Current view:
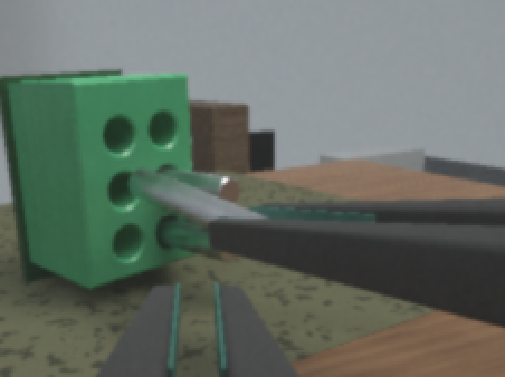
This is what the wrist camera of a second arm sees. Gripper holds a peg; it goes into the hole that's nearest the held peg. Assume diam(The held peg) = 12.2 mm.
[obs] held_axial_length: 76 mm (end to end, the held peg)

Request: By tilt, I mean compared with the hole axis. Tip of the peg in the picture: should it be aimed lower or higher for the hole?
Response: lower

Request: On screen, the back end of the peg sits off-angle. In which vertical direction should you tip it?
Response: Up

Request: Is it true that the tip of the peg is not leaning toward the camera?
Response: Yes

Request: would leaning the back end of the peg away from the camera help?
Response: yes

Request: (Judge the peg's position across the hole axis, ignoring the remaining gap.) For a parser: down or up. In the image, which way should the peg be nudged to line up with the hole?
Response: down

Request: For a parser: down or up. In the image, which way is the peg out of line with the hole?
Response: up
